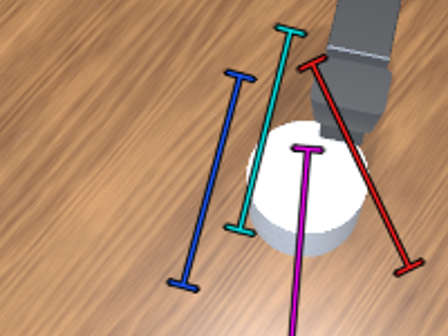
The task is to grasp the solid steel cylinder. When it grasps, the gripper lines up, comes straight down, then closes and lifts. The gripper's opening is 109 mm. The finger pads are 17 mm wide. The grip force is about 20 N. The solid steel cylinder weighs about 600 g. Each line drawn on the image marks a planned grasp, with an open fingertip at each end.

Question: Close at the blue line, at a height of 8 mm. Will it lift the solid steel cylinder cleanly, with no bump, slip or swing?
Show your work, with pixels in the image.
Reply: Open fingertips: (183, 285) and (240, 75)
Way in: clear.
Between the pads: nothing. They close 9 mm to the side of it.
Answer: No
